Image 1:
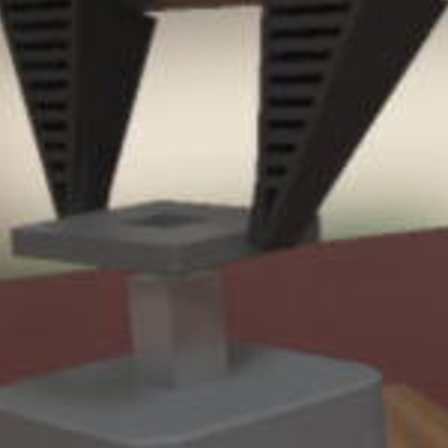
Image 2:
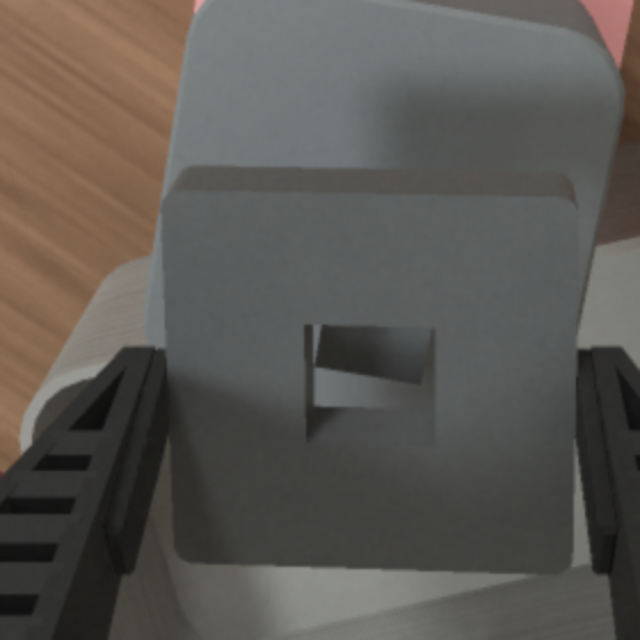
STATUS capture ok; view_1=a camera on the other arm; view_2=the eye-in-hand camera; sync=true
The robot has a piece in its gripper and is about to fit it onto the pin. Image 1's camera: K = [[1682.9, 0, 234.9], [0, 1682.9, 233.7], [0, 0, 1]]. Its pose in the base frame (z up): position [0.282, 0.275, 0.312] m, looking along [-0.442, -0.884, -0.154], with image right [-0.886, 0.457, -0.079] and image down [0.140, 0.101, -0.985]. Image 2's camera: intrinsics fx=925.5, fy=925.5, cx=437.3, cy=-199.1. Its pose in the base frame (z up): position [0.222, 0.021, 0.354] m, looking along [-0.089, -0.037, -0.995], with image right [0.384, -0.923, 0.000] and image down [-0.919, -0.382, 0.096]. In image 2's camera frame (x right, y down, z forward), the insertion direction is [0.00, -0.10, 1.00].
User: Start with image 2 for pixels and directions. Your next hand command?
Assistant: Turn the piece 10.2° clockwise, as seen from its back end. Shift the piece 0.8 mm farther from the camera. Then slide it straight on.
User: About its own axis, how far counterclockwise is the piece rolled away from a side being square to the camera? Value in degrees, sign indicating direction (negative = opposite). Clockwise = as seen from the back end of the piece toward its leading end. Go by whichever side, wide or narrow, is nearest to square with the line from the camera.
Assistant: 8.0
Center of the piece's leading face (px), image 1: [167, 248]
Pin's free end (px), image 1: [173, 275]
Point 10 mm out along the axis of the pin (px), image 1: [168, 220]
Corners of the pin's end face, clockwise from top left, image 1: [127, 277], [179, 266], [219, 272], [167, 283]
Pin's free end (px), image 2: [376, 325]
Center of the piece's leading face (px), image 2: [375, 350]
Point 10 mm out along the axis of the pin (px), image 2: [370, 392]
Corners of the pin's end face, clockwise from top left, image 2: [332, 265], [440, 284], [420, 384], [314, 366]
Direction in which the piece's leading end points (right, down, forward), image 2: [0.03, -0.12, 0.99]
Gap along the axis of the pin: 5.1 mm
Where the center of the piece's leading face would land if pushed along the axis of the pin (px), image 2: [378, 319]
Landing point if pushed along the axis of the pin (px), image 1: [169, 275]
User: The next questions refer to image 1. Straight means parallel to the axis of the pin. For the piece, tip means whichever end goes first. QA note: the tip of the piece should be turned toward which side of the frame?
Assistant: Right
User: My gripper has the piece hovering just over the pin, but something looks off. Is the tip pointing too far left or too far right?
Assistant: Too far left.
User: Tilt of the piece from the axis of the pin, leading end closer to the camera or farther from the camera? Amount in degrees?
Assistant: 0.3° farther
